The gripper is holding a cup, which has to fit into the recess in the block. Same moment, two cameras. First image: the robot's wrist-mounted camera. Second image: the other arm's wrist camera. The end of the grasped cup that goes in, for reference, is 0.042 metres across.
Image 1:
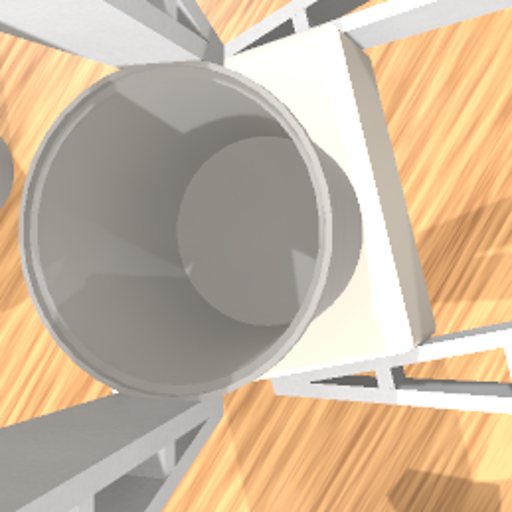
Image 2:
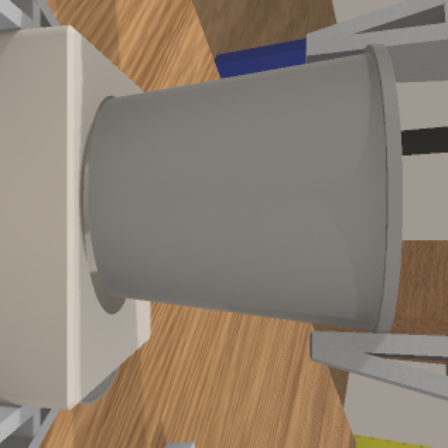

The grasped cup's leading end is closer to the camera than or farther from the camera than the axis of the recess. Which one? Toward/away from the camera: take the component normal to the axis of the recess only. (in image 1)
Closer
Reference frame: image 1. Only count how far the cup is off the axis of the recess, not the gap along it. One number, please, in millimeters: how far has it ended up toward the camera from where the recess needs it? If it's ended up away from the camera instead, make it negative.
+6.4 mm
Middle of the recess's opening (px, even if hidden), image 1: (239, 231)
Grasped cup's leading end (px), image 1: (265, 230)
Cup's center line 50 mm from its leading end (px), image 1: (165, 230)
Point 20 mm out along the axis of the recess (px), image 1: (203, 230)
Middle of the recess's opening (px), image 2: (115, 205)
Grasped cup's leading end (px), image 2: (117, 197)
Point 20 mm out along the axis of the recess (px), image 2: (206, 204)
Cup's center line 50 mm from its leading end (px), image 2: (373, 192)
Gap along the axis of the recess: 1.9 mm
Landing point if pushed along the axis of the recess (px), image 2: (108, 197)
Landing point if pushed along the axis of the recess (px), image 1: (267, 231)
